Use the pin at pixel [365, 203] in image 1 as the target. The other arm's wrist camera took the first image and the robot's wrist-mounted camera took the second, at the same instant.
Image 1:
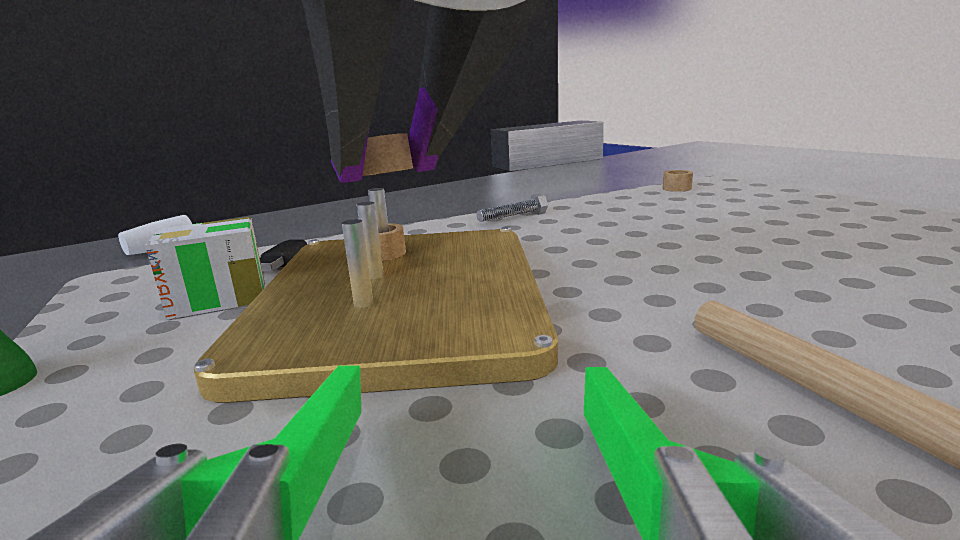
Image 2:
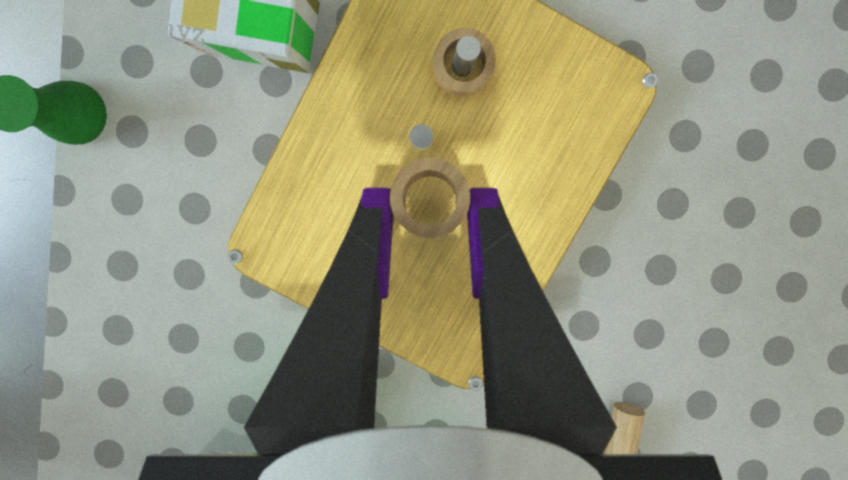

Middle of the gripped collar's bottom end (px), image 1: (385, 172)
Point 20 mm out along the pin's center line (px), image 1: (359, 154)
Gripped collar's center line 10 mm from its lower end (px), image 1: (380, 145)
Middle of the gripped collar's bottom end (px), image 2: (430, 201)
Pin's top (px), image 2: (421, 136)
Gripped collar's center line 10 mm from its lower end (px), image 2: (430, 198)
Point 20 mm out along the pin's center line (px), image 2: (420, 132)
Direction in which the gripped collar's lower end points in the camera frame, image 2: [0.01, 0.05, 1.00]
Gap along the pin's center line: 15 mm
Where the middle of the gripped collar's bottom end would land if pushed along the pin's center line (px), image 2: (430, 198)
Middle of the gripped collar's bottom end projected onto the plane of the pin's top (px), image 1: (389, 210)
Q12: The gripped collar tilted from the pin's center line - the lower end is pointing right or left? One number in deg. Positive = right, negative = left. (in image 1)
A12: 4
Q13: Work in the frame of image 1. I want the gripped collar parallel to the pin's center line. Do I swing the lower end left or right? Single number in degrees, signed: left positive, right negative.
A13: 4
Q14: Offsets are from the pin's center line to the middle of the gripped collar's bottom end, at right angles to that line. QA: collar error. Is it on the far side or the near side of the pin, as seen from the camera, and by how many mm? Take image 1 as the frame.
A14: Near side, 17 mm
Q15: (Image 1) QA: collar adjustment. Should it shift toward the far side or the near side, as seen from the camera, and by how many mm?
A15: Far side, 17 mm
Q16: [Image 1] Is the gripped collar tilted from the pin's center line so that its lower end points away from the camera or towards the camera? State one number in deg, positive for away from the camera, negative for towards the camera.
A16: -8
